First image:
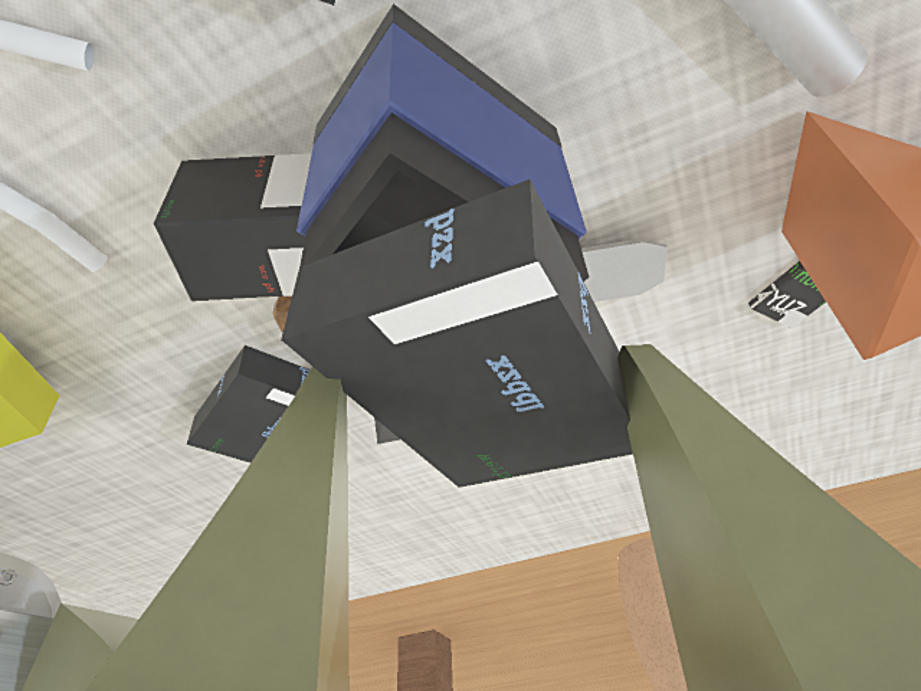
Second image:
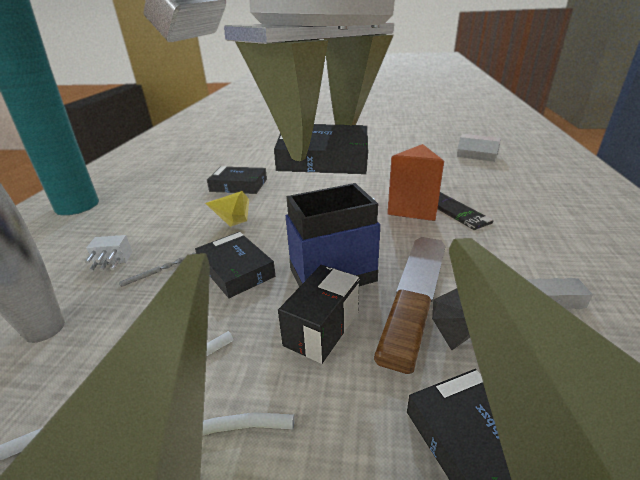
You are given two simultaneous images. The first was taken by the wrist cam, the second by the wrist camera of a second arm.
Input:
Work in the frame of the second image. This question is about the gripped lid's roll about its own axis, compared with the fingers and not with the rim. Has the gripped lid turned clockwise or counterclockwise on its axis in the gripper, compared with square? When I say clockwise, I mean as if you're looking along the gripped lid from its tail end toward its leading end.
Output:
Counterclockwise
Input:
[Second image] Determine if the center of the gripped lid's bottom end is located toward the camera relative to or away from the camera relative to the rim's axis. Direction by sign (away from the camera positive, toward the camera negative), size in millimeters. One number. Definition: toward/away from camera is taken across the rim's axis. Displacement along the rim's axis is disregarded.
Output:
10
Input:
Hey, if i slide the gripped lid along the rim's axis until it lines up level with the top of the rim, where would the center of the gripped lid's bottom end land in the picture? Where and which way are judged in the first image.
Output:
[476, 241]
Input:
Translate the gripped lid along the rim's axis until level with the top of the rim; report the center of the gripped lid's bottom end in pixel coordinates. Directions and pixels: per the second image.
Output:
[324, 193]
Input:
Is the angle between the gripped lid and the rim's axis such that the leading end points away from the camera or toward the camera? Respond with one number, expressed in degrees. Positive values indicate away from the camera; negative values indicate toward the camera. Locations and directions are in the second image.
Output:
7
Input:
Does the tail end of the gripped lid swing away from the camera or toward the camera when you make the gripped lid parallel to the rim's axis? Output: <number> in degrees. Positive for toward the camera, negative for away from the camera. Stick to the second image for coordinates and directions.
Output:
-7
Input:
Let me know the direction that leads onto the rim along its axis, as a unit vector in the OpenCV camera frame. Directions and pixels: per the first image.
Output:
[-0.06, -0.74, 0.67]
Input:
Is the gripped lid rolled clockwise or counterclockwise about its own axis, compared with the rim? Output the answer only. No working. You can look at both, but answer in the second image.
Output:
Clockwise
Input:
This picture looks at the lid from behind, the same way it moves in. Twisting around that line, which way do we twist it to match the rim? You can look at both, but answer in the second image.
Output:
Counterclockwise.
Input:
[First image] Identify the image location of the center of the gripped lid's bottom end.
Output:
[486, 331]
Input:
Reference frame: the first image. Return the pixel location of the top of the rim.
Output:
[446, 276]
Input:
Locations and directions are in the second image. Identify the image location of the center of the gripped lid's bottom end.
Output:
[323, 158]
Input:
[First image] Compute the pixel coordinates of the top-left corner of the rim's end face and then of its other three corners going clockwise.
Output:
[389, 152], [589, 277], [487, 363], [298, 274]
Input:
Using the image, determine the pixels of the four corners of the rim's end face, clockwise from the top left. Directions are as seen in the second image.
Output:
[286, 196], [355, 182], [378, 203], [301, 219]
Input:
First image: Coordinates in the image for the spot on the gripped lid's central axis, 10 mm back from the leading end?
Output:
[486, 379]
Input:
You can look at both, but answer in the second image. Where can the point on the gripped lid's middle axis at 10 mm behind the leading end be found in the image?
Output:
[323, 143]
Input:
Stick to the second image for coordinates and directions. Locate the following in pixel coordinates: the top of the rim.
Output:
[330, 199]
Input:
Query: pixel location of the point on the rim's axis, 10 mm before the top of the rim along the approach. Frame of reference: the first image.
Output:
[448, 309]
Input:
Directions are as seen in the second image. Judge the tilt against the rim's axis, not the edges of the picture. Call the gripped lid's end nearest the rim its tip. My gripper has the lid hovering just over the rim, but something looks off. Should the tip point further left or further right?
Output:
Further right.
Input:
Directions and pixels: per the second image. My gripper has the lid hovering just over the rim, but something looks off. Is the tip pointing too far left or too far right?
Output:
Too far left.
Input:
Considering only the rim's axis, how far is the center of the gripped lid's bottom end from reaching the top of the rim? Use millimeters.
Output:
24 mm
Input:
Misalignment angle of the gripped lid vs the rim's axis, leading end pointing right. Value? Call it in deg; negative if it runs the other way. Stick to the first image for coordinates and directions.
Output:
5
